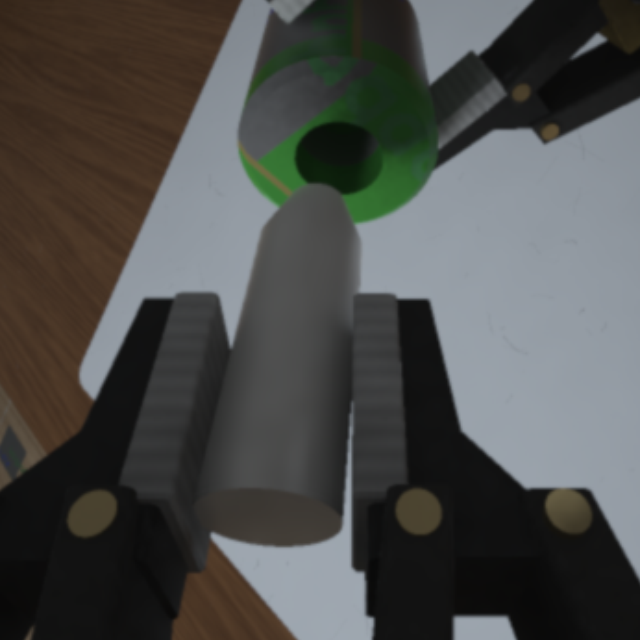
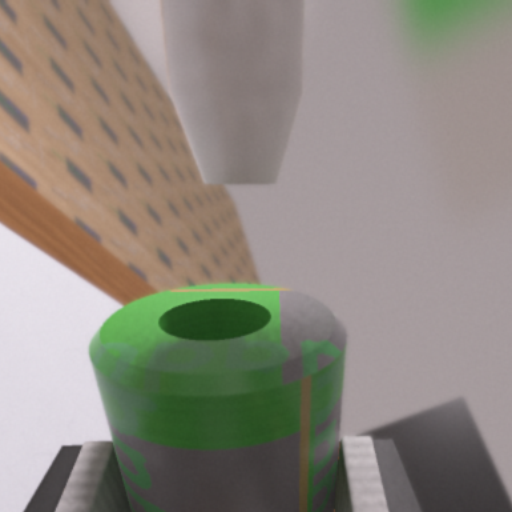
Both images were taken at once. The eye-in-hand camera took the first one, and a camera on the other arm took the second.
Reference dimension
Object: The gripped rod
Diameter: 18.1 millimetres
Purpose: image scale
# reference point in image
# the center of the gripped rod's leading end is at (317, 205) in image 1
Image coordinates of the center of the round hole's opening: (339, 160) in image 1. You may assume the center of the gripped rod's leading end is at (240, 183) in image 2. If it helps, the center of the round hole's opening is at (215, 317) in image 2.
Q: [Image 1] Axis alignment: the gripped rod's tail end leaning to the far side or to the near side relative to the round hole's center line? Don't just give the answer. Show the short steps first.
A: Tip at (317, 205)
50 mm back along its center line: (276, 465)
If it were straight, that would be at (297, 458)
The difference has a component of 8.5 px to the far side
At about 3.86 px/mm, that's 8.5 / 3.86 = 2.2 mm
Its tail end leans asin(2.2 / 50) = 3° that way, so its tip points to the near side
Final answer: Far side
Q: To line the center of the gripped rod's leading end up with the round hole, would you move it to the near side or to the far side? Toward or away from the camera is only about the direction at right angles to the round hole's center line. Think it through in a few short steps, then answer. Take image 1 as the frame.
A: Image 1: tip at (317, 205), round hole at (339, 160)
Image 2: tip at (240, 183), round hole at (215, 317)
Let g be the gap along the axis, d the offset away from image 1's camera, and s the offset to the right in image 1
s ≈ -3.8 mm
In image 1 it looks 8.6 mm out along the axis: 0.58 g + 0.82 d + 0.02 s = 8.6
In image 2 it looks 19.1 mm out along the axis: 0.93 g + 0.29 d - 0.22 s = 19.1
Solving: g = 21.0 mm, d = -4.2 mm
Final answer: Far side
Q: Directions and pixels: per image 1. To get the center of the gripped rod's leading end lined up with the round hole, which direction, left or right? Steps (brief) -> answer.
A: Tip at (317, 205), round hole at (339, 160)
Gap along the axis ≈ 20.9 mm
Pushed straight in, it lands at (322, 142)
Its miss has a component of 17.6 px left
Scale that way ≈ 4.66 px/mm
Offset = 17.6 / 4.66 = 3.8 mm
Final answer: Right
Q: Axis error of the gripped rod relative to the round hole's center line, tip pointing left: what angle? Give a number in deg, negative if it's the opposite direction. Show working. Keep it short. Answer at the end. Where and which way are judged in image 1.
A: Tip at (317, 205)
50 mm back along its center line: (276, 465)
If it were straight, that would be at (297, 458)
The difference has a component of 21.1 px left
At about 7.93 px/mm, that's 21.1 / 7.93 = 2.7 mm
Its tail end leans asin(2.7 / 50) = 3° that way, so its tip points right
Final answer: -3
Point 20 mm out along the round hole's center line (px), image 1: (336, 220)
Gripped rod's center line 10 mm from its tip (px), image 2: (237, 101)
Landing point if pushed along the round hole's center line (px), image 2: (247, 317)
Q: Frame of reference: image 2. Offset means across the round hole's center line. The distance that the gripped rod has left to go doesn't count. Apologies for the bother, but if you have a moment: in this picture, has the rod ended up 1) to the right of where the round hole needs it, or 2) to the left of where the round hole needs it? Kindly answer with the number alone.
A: 1
